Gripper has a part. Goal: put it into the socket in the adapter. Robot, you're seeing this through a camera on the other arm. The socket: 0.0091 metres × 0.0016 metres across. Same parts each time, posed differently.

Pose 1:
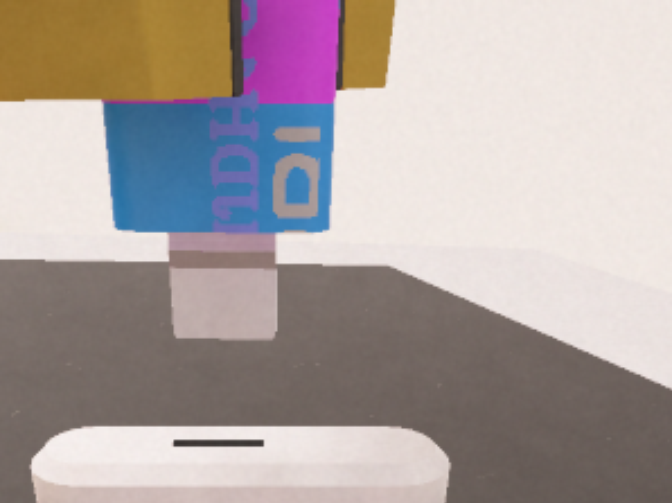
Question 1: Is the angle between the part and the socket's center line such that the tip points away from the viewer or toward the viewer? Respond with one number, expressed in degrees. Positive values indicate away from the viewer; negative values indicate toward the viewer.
0.0
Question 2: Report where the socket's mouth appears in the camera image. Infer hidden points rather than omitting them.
[218, 442]
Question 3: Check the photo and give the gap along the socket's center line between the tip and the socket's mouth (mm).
12 mm

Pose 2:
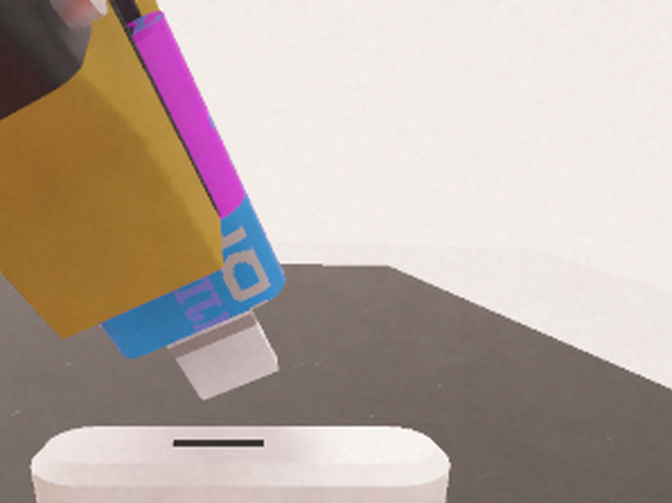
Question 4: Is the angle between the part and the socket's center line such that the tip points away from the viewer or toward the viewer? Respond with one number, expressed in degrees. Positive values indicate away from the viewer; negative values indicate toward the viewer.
18.2
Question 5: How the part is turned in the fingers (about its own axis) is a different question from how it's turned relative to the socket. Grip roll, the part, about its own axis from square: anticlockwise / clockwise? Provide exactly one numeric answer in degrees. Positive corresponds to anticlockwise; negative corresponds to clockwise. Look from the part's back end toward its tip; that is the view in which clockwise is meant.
0.0
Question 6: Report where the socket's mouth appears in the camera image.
[218, 442]
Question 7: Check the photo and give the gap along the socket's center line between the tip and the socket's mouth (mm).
4 mm

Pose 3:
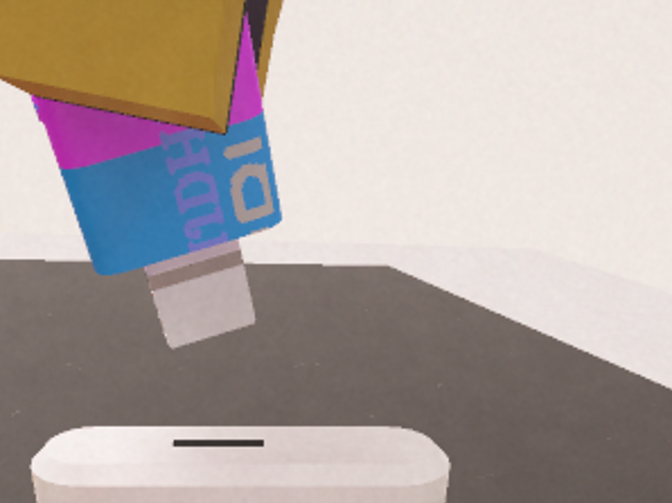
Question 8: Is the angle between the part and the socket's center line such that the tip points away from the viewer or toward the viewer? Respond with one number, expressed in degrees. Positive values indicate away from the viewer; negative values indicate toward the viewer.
9.0
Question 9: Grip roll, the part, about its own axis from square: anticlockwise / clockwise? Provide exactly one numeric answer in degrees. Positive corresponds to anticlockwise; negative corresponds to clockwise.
15.4
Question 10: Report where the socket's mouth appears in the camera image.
[218, 442]
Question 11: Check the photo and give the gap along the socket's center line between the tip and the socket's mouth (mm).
10 mm

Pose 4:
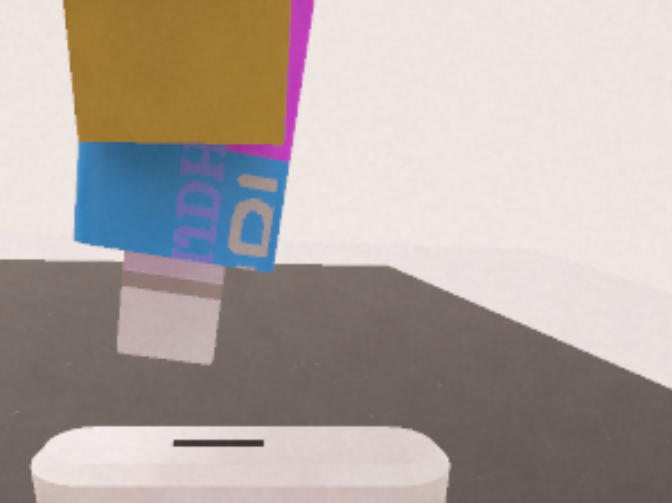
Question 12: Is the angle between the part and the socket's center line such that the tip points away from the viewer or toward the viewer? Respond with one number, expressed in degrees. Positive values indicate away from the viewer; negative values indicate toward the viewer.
-5.3
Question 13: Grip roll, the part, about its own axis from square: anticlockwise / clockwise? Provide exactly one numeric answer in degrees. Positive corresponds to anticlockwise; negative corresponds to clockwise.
-0.3
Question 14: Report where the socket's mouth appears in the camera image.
[218, 442]
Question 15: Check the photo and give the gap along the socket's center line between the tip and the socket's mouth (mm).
9 mm

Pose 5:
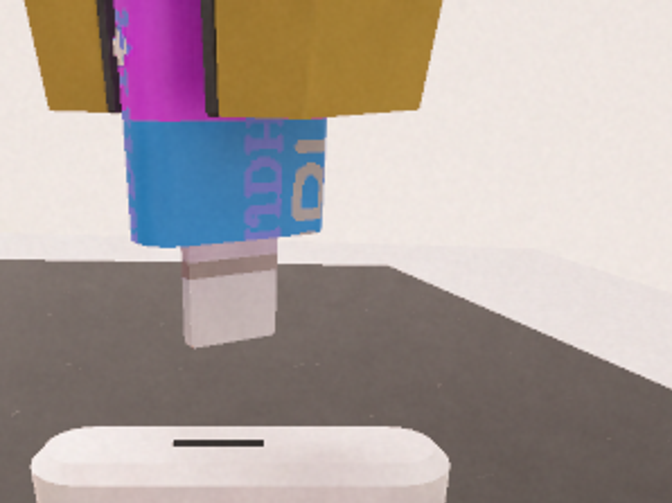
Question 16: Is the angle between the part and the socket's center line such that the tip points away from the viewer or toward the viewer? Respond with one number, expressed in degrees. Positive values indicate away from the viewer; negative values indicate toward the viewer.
-0.2
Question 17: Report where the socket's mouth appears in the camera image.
[218, 442]
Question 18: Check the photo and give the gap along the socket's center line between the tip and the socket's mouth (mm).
10 mm
